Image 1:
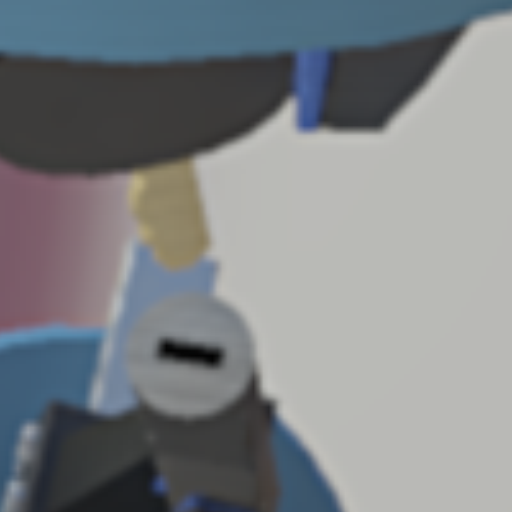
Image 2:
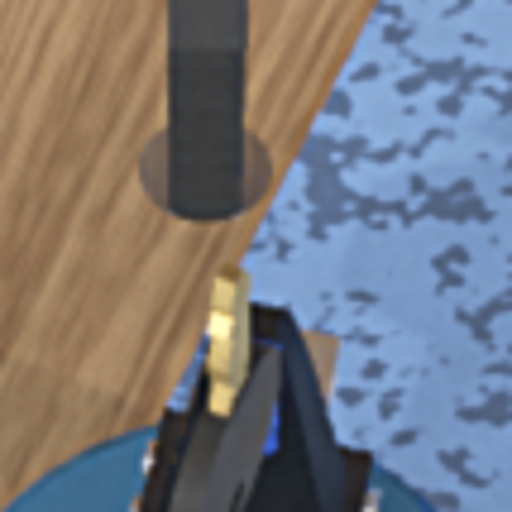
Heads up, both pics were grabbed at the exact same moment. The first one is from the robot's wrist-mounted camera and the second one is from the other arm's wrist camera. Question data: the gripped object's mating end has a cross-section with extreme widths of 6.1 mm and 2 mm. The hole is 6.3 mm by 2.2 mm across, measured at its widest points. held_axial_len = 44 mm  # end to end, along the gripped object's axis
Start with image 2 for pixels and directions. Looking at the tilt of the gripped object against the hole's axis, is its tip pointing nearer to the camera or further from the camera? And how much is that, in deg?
0°
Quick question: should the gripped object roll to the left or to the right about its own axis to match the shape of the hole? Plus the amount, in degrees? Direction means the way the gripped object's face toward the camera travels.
23° right
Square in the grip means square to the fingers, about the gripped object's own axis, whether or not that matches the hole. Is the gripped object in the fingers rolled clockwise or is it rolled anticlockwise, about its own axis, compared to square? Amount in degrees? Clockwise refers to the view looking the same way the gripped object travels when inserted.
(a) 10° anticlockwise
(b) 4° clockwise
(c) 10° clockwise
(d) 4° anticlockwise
a
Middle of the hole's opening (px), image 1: [190, 353]
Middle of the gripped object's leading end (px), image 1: [179, 259]
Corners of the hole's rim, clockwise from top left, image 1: [159, 336], [226, 347], [221, 370], [154, 358]
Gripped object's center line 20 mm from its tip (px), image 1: [153, 153]
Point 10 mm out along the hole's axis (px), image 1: [179, 311]
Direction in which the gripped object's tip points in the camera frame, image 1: [0.13, 0.50, 0.86]
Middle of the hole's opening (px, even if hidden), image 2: [205, 168]
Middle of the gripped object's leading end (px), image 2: [229, 273]
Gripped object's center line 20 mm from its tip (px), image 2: [226, 392]
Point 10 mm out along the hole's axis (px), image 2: [204, 236]
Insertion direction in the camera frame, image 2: [0.02, -0.74, -0.67]
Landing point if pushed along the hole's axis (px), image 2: [233, 168]
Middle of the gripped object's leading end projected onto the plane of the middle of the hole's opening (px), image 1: [196, 328]
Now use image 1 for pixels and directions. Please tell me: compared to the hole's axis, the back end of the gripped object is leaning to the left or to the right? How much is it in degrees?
0°
